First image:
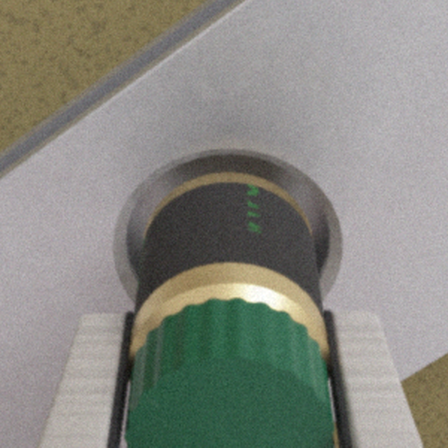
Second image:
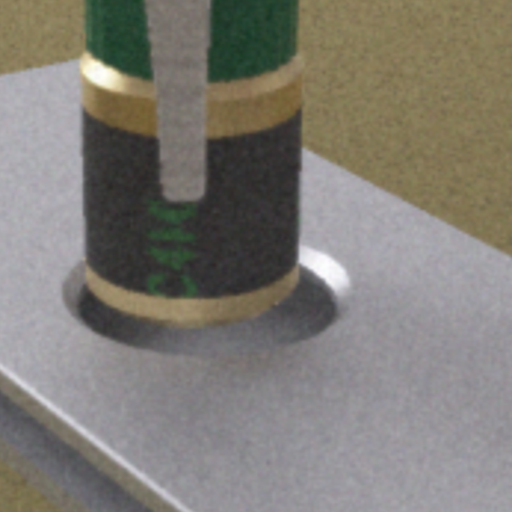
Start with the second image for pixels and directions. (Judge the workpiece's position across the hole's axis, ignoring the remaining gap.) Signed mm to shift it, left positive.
-2.1 mm
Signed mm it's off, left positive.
2.1 mm
